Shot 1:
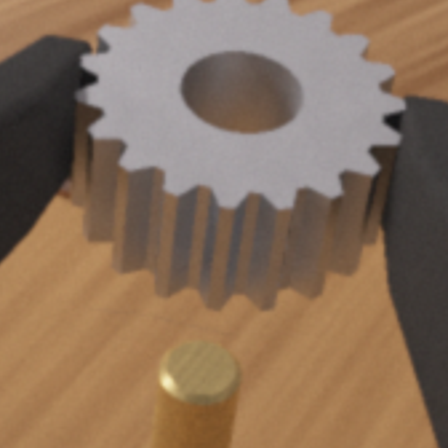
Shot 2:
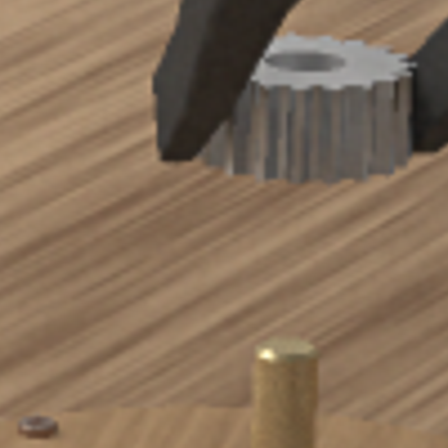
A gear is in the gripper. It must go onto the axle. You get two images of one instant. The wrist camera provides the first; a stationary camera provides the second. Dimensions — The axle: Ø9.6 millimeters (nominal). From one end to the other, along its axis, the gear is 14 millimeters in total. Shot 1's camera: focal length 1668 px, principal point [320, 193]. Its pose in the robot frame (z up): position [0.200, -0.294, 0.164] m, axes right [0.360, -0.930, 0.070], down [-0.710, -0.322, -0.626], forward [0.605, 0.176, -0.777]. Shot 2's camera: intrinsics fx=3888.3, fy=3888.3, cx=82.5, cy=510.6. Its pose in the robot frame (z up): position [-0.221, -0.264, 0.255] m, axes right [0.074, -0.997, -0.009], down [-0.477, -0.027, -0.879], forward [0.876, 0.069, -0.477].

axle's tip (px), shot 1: [201, 367]
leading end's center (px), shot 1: [228, 194]
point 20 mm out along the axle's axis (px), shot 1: [217, 247]
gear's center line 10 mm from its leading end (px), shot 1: [238, 120]
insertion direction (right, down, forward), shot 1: [-0.14, 0.71, 0.69]
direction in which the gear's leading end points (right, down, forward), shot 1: [-0.14, 0.71, 0.69]
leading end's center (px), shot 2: [301, 154]
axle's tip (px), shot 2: [287, 346]
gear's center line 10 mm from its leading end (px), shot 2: [304, 87]
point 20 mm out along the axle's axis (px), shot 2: [292, 216]
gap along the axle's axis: 29.8 mm
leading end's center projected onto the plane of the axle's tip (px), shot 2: [293, 350]
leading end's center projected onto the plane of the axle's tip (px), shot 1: [202, 380]

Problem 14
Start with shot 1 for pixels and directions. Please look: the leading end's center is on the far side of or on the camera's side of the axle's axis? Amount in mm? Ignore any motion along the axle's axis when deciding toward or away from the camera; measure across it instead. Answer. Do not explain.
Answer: camera's side, 1.9 mm

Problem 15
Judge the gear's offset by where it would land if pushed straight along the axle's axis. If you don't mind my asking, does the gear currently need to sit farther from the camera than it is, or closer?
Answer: farther

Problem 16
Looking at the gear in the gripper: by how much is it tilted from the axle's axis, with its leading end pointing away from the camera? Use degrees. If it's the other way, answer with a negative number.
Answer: 0
